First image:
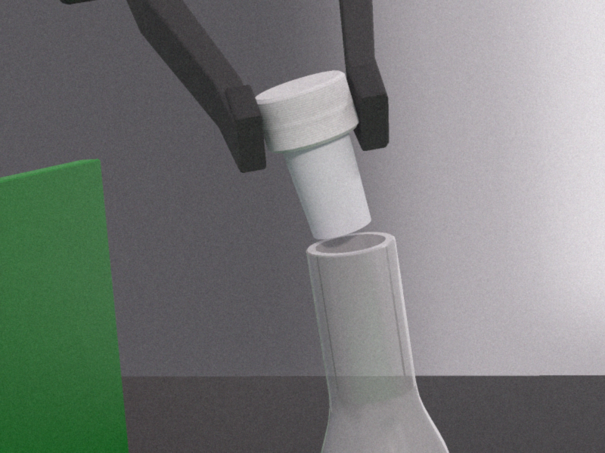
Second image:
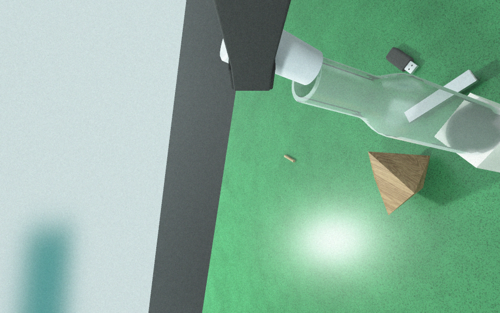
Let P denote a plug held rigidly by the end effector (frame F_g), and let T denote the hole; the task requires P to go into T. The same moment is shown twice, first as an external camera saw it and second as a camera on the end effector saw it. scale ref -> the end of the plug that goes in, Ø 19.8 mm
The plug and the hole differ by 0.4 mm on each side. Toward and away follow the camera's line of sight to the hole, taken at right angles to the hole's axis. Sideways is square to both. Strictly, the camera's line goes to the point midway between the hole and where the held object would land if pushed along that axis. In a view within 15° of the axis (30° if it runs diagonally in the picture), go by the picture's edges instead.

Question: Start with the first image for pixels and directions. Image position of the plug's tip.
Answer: (342,227)
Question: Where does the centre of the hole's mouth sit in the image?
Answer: (350,243)
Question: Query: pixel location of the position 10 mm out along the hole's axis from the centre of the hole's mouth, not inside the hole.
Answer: (345,210)
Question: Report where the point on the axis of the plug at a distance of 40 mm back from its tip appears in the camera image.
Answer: (302,99)
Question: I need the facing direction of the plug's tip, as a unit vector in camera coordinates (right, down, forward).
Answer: [0.30, 0.93, 0.24]
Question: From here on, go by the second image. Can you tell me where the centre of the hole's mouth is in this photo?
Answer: (305,78)
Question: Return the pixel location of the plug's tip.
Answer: (311,68)
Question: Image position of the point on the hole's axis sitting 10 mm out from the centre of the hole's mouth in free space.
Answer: (289,73)
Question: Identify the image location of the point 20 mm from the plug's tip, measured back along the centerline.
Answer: (277,52)
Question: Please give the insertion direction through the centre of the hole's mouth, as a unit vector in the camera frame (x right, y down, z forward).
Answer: [0.89, 0.13, 0.44]
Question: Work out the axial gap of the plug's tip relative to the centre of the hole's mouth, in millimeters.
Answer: 3 mm
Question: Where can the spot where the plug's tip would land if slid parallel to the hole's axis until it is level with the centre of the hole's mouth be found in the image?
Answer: (316,69)
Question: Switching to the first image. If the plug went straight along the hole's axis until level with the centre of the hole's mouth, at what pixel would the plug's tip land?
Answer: (343,237)
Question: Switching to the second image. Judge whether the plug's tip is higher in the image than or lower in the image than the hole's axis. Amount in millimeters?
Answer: Higher, 6 mm
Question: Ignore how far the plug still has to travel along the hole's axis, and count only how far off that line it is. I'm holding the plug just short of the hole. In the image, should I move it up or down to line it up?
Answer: down
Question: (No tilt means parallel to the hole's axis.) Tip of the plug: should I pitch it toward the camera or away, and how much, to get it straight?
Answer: Away, 6°
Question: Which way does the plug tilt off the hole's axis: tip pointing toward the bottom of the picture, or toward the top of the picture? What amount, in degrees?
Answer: Down, 6°
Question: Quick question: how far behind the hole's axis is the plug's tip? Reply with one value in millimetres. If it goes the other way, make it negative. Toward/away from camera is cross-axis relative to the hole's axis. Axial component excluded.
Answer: -7
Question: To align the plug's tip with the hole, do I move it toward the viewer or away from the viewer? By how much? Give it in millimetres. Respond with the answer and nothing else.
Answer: Away, 7 mm
